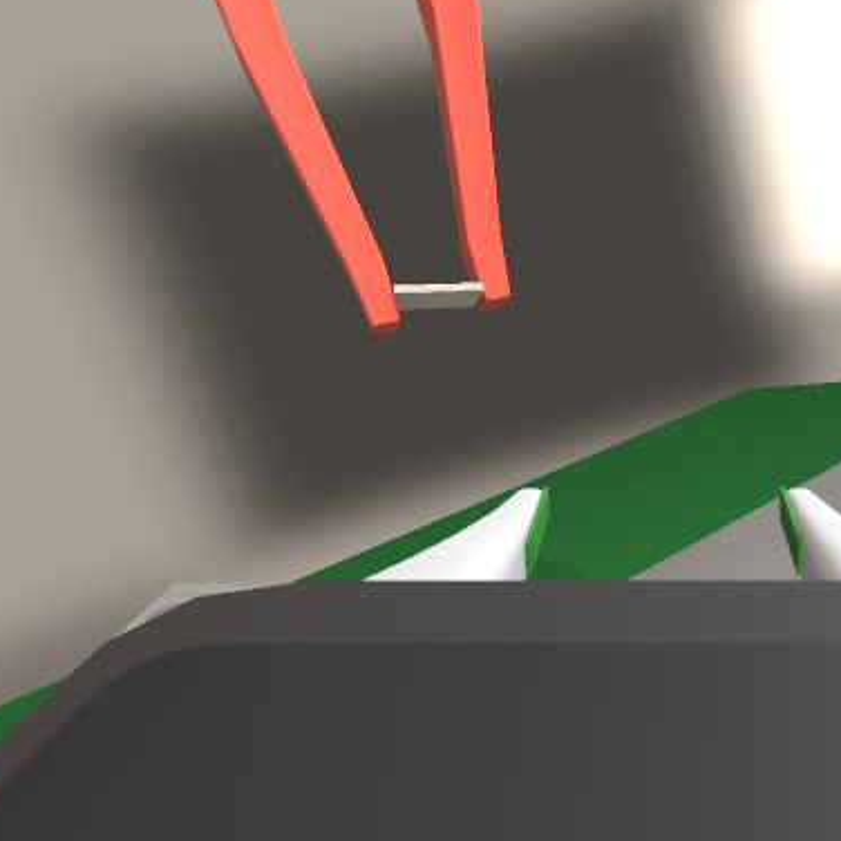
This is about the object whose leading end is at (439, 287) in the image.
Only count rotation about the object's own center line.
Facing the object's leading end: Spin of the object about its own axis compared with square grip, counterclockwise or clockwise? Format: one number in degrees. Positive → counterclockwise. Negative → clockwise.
-10
